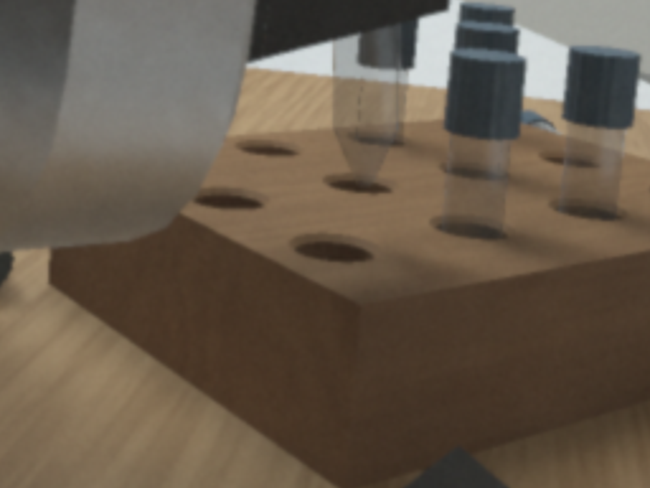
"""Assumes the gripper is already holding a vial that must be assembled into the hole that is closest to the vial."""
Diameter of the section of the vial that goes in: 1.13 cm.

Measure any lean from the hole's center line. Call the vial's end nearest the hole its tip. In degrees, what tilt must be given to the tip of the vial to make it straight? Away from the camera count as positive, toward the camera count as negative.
-4°
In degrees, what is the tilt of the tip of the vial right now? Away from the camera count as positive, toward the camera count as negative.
+4°
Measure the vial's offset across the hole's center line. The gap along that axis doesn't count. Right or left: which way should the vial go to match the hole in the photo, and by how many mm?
Left, 4 mm
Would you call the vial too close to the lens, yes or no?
No
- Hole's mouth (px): x=334, y=247
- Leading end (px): x=364, y=183
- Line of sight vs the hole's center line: 73°
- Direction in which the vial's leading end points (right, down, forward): [-0.01, 0.99, 0.17]
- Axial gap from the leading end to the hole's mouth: 10 mm
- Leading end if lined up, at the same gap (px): x=339, y=187
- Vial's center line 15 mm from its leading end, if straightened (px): x=371, y=98
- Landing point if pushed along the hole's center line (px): x=359, y=242
